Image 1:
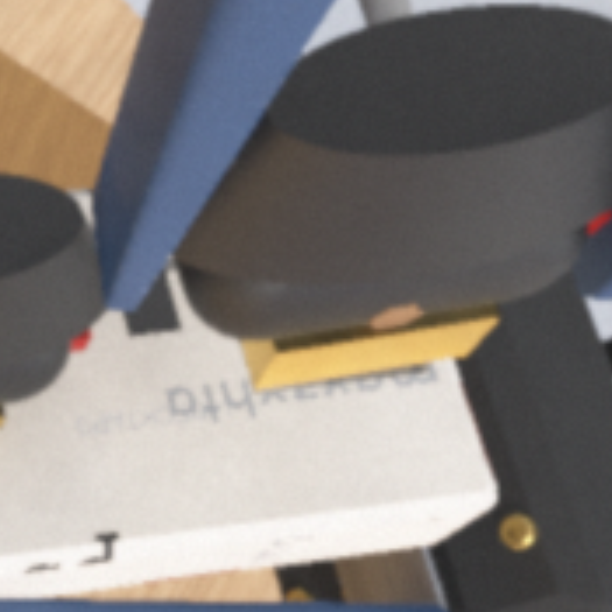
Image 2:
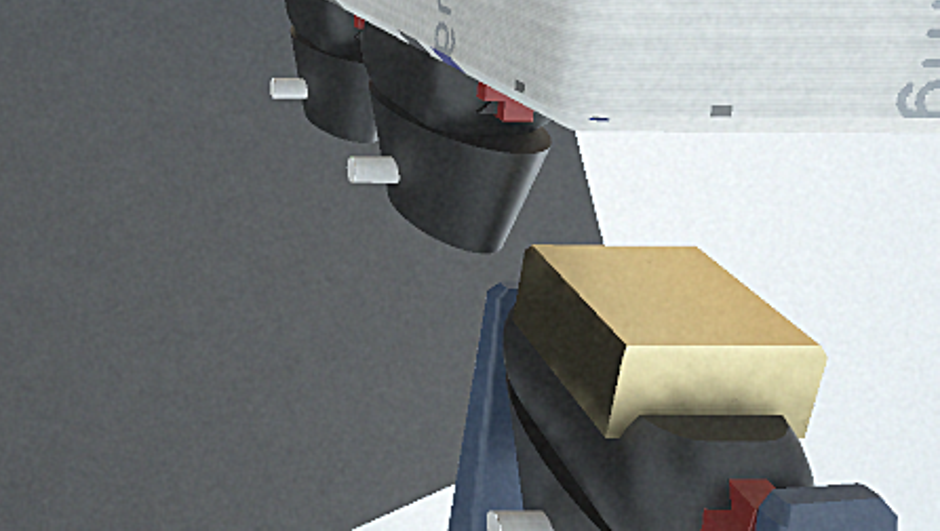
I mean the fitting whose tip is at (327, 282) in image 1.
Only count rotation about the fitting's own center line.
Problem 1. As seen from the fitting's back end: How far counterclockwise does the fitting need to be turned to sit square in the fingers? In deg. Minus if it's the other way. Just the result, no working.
-6
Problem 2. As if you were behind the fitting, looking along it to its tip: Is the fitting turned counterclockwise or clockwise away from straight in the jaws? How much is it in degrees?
6° counterclockwise
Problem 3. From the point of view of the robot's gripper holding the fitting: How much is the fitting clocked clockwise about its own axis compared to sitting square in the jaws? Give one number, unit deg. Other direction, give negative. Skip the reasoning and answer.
-6
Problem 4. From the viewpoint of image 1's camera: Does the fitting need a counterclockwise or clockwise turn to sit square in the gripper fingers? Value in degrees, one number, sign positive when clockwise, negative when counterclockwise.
6
